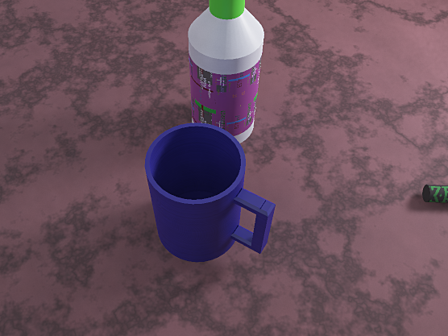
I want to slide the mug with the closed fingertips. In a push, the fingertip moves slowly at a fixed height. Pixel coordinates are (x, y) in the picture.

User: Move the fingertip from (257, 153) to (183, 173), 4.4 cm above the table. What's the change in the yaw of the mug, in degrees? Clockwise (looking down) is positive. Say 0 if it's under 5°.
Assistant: -30
